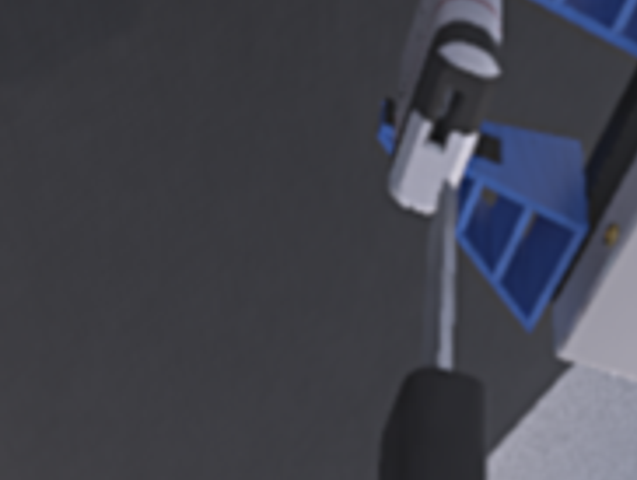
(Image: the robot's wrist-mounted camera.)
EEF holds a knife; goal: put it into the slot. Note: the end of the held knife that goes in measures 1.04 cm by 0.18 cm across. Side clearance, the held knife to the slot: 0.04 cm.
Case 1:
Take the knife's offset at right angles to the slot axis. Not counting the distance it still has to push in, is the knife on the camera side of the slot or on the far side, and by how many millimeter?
On the camera side, 1.5 mm.
